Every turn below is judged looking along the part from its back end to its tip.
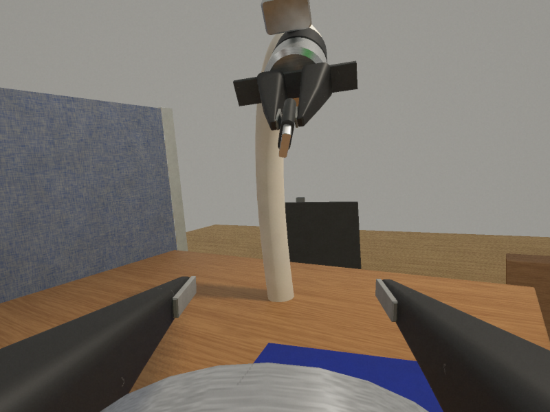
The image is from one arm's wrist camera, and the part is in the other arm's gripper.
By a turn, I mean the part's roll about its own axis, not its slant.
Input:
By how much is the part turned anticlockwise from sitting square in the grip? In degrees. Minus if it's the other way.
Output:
19.3
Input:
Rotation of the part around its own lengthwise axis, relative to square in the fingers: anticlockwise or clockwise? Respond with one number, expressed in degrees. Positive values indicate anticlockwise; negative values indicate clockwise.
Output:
19.3
